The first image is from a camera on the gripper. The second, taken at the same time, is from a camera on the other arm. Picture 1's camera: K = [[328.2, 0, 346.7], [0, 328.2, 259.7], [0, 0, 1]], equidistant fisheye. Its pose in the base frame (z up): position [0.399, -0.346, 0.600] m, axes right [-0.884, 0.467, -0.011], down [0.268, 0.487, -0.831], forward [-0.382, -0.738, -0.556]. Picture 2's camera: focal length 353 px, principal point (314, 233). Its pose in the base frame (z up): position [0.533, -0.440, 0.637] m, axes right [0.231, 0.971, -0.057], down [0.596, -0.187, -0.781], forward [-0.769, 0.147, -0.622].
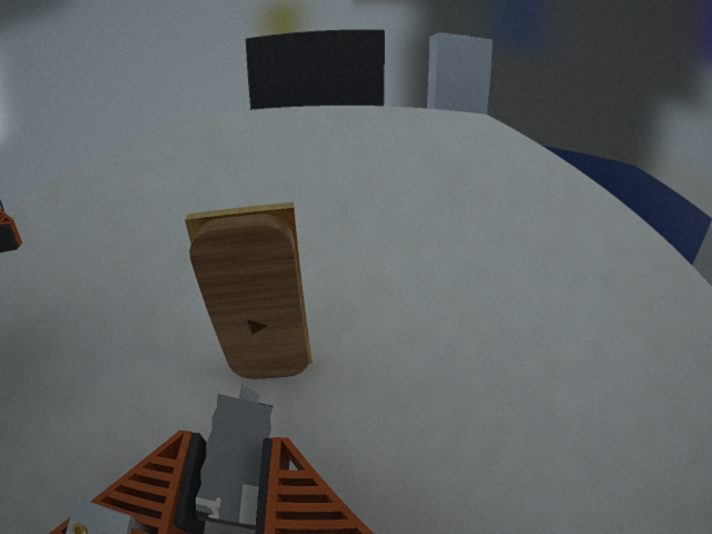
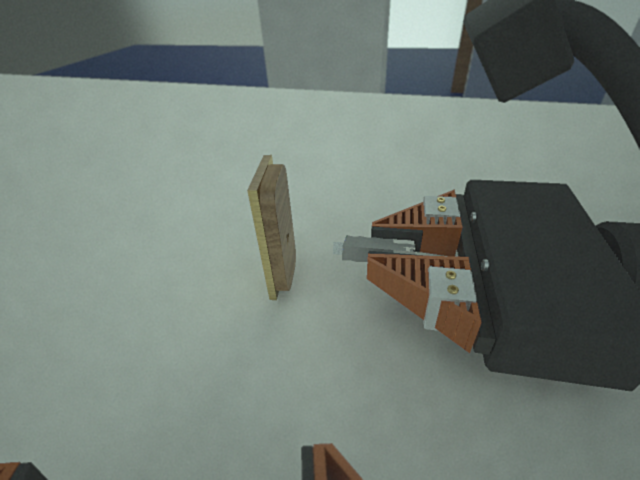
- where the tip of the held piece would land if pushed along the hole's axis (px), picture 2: (287, 245)
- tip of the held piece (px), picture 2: (333, 246)
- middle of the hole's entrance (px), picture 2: (287, 238)
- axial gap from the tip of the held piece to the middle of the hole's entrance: 23.7 mm
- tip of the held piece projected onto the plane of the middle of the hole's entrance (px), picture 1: (251, 333)
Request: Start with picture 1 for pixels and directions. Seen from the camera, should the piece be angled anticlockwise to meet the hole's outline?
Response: Yes
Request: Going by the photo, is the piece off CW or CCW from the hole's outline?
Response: It's off 19° CW.
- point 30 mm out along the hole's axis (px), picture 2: (346, 239)
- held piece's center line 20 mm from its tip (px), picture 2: (373, 249)
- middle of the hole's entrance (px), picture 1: (255, 326)
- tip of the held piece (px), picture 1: (246, 391)
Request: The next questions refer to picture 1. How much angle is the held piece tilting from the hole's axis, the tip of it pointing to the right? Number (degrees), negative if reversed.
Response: +6
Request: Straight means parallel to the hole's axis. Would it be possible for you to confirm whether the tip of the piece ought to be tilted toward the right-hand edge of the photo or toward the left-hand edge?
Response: It ought to be tilted toward the left-hand edge.
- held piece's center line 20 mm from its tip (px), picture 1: (236, 453)
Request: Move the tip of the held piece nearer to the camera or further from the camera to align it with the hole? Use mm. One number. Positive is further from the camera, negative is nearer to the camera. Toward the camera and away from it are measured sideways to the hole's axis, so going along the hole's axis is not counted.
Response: -3.6
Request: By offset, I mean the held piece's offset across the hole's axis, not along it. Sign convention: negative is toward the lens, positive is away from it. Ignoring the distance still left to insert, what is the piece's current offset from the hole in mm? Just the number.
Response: 3.6
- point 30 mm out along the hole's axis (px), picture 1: (251, 403)
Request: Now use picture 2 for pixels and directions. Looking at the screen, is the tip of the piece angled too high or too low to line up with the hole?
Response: Too high
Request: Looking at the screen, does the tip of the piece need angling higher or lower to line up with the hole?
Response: Lower
